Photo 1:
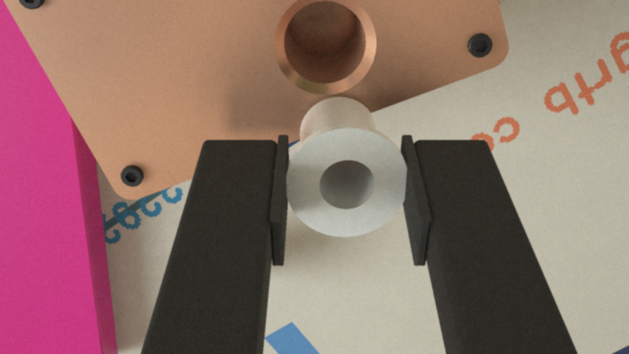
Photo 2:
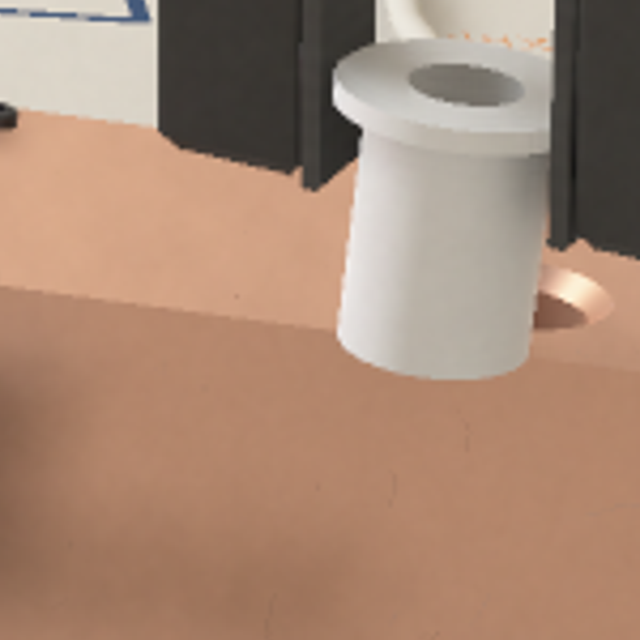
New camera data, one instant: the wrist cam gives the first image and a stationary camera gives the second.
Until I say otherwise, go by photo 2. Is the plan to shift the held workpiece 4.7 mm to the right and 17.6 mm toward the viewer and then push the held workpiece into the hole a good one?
No. That move goes the wrong way. Tilt the held workpiece's tail end 4° away from the viewer, pivoting on its leading end. Shift the held workpiece 4.7 mm to the right and 17.6 mm away from the viewer. Then guide it straight in.
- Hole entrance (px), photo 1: (325, 45)
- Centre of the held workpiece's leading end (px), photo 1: (338, 133)
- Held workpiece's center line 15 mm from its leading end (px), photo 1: (343, 165)
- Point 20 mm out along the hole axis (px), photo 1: (328, 70)
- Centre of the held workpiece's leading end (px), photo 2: (433, 341)
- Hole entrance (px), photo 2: (497, 291)
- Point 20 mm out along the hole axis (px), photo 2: (526, 67)
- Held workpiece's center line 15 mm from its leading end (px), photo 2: (455, 172)
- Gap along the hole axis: 0.7 mm
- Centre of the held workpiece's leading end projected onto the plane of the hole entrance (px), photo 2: (432, 349)
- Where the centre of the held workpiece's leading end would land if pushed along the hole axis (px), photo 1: (338, 132)
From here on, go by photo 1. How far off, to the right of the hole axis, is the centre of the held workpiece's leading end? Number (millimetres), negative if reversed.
0.4
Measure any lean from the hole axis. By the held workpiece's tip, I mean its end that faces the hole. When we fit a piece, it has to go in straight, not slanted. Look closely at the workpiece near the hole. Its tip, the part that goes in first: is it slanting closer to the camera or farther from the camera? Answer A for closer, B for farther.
A
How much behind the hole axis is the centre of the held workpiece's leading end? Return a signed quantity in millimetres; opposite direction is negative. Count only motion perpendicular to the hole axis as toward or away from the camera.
18.2
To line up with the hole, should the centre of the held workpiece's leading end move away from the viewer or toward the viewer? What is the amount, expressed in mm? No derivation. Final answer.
18.2 mm toward
